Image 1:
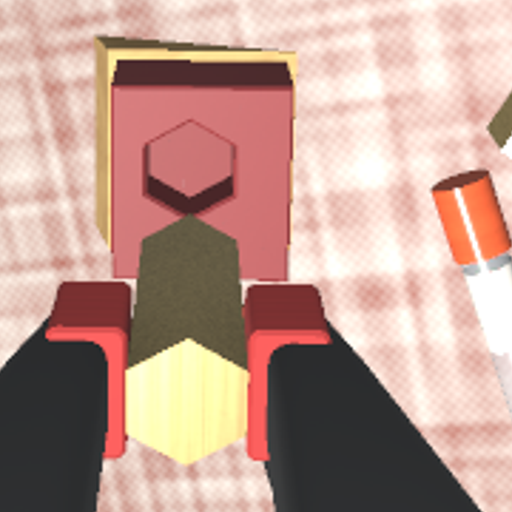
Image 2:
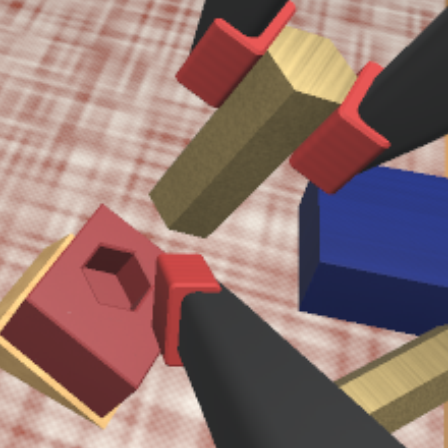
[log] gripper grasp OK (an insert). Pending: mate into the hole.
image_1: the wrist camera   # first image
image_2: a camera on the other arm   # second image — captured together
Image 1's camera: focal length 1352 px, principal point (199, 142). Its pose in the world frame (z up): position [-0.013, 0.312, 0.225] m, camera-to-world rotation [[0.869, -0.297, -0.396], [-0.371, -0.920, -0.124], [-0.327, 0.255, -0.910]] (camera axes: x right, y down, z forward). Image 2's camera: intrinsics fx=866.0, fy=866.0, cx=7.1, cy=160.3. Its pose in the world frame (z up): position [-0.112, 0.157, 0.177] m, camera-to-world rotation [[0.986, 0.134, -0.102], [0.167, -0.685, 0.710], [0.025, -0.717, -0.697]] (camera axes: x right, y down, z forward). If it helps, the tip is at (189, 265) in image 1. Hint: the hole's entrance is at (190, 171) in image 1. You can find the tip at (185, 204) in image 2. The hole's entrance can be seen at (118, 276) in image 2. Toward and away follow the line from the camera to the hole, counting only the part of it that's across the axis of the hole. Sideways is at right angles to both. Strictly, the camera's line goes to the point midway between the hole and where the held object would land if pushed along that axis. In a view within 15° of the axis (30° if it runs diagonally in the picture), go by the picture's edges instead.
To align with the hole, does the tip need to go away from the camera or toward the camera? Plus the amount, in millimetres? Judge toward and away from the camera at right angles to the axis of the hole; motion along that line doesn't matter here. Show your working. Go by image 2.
Image 2: tip at (185, 204), hole at (118, 276)
Image 1: tip at (189, 265), hole at (190, 171)
Let g be the gap along the axis, d the offset away from image 2's camera, and s the offset to the right in image 2
s ≈ 0.3 mm
In image 2 it looks 18.7 mm out along the axis: 0.59 g + 0.8 d = 18.7
In image 1 it looks 13.2 mm out along the axis: 0.29 g - 0.95 d + 0.08 s = 13.2
Solving: g = 35.7 mm, d = -3.0 mm
So: 3.0 mm away

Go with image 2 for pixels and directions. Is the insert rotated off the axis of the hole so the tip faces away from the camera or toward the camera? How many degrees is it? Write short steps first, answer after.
If it were straight, the insert would be seen about 43° from end-on
It's seen about 43° from end-on
Its tail end leans 43 - 43 = 0°
So: 0 degrees
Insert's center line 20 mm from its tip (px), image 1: (188, 323)
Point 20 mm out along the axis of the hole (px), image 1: (189, 210)
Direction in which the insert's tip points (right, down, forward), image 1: [0.00, -0.27, 0.96]
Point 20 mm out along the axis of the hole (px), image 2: (157, 233)
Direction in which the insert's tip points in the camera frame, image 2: [-0.30, 0.55, 0.78]
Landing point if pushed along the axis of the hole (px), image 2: (112, 285)
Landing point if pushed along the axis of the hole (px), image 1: (190, 188)
